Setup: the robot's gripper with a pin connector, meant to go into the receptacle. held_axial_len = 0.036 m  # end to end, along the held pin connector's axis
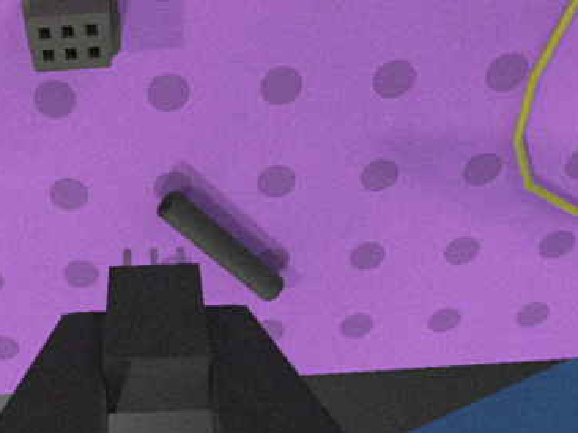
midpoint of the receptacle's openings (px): (69, 43)
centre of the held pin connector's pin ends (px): (154, 262)
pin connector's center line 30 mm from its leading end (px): (157, 361)
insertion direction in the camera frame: [-0.05, -0.61, 0.79]
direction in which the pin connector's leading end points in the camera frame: [-0.03, -0.52, 0.86]
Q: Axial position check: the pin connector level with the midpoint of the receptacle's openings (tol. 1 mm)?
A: no
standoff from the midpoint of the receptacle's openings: 44.7 mm
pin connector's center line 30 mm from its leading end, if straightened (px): (160, 377)
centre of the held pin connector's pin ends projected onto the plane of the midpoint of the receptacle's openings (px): (148, 146)
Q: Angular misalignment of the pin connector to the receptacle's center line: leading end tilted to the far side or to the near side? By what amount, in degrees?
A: far side, 7°
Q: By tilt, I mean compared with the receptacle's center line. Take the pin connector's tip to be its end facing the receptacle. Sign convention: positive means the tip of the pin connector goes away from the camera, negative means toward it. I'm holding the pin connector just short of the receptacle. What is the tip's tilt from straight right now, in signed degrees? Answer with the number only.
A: 7
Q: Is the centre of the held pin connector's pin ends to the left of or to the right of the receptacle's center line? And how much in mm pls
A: right, 18.9 mm
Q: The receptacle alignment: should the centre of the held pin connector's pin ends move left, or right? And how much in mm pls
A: left, 18.9 mm
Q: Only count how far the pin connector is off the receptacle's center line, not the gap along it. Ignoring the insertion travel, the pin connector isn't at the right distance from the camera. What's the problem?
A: It's too far from the camera.
